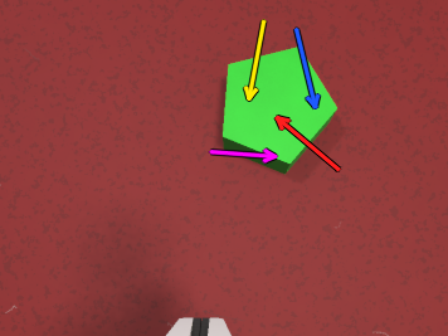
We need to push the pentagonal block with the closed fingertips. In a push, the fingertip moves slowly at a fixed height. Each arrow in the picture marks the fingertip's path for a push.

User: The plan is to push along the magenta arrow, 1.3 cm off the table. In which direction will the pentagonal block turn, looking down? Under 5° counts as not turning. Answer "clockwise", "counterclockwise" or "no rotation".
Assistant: counterclockwise

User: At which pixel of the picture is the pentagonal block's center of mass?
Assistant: (273, 112)

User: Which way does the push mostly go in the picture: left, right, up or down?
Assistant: right

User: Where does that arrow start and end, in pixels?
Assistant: From (211, 151) to (275, 156)
